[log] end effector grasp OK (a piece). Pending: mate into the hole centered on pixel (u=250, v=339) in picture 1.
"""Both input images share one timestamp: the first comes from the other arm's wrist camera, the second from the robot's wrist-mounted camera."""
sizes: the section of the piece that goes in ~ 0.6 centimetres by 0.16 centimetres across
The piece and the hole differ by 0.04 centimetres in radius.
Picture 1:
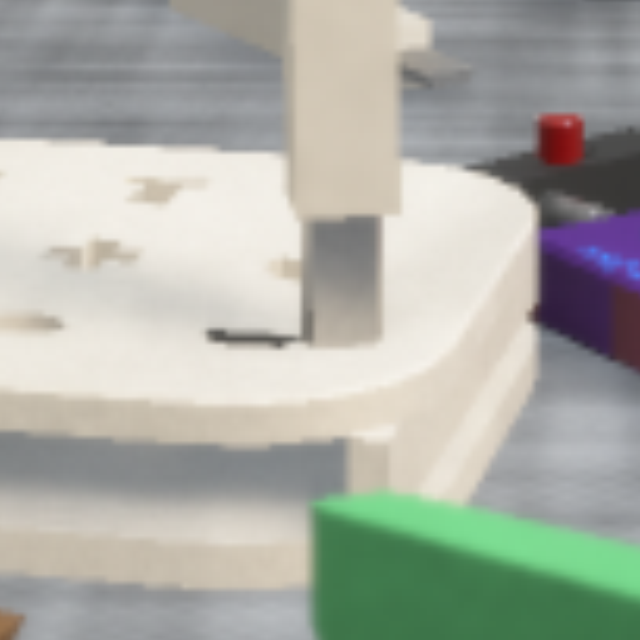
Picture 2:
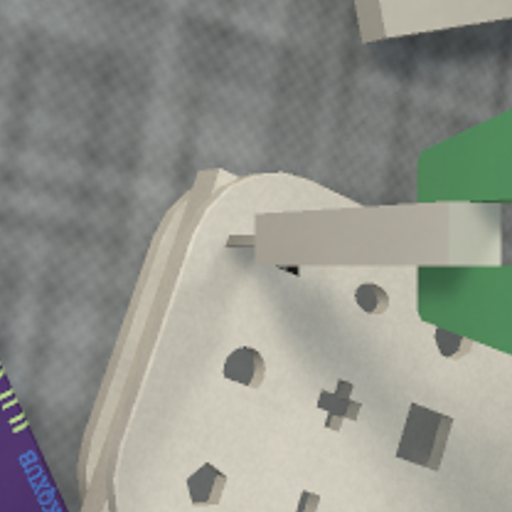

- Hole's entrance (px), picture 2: x=281, y=259
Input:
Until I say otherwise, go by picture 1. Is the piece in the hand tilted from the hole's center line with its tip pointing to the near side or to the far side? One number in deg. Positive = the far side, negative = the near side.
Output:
0
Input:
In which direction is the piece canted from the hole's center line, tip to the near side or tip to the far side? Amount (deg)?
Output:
0°
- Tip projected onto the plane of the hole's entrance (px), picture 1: x=343, y=345
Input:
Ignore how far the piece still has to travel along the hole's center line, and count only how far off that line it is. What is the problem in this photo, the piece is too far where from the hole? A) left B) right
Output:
B
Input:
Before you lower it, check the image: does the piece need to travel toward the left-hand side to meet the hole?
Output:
Yes
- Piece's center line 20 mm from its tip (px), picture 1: x=340, y=72
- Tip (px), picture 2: x=242, y=241
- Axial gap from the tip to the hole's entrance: 0.2 mm
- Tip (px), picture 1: x=343, y=343
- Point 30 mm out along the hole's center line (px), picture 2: x=393, y=258
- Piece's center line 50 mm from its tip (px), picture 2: x=444, y=235
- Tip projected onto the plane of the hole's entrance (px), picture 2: x=242, y=241
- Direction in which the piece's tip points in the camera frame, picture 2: [-0.61, 0.00, 0.79]
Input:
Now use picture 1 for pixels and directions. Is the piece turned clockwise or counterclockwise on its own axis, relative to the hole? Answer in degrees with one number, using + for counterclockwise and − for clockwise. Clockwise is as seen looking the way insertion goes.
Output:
20
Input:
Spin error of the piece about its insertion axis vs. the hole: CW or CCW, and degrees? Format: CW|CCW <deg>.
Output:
CCW 20
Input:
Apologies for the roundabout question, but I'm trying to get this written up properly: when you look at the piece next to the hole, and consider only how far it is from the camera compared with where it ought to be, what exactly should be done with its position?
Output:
Move it farther from the camera
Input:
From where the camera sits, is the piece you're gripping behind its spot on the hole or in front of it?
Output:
In front
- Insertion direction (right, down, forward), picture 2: [-0.61, 0.00, 0.79]
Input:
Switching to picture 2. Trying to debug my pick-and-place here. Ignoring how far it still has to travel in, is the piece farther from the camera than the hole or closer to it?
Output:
Closer
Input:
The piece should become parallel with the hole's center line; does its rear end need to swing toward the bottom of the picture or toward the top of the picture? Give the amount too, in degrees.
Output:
0°
